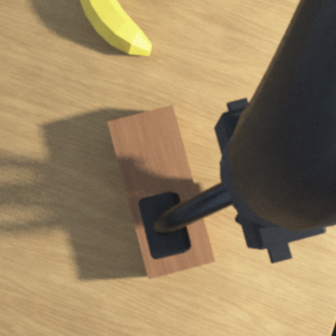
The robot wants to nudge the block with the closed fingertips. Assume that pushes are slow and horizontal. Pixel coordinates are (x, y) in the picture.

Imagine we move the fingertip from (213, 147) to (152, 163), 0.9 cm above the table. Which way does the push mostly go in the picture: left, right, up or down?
left

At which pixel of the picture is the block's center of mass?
(160, 192)

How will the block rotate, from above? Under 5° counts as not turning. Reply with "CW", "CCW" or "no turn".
CCW
